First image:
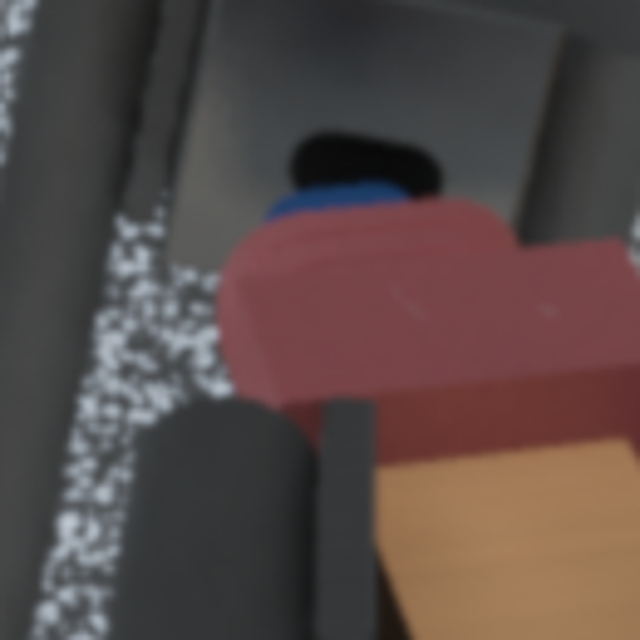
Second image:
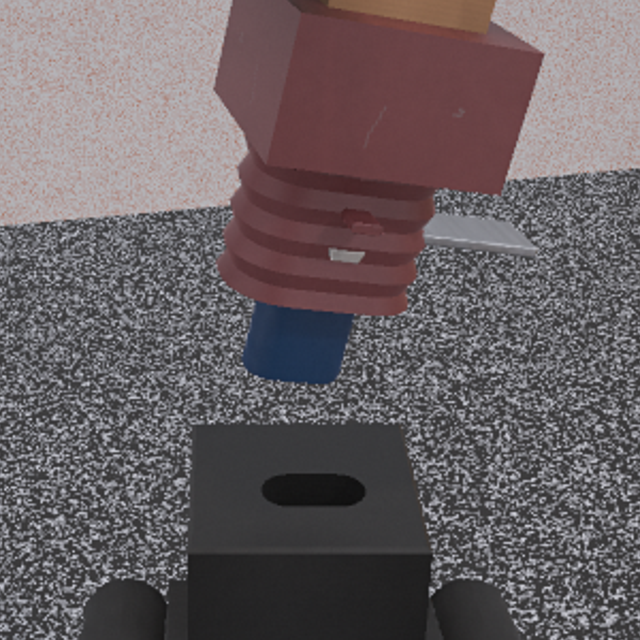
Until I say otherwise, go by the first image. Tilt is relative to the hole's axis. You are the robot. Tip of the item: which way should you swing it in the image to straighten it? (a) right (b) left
a

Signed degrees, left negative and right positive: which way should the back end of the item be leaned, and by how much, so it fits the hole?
-11.9°

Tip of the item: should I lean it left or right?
Right.

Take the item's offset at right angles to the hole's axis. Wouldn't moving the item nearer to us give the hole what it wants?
No

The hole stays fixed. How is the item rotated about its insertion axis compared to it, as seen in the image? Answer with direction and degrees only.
counterclockwise 12.1 degrees

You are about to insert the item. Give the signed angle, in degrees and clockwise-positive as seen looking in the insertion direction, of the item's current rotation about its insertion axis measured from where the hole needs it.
-12.1°

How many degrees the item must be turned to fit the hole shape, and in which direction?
12.1° clockwise

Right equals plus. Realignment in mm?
2 mm

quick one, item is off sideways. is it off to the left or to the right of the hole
to the left

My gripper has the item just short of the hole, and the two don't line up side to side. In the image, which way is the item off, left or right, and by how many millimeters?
Left, 2 mm
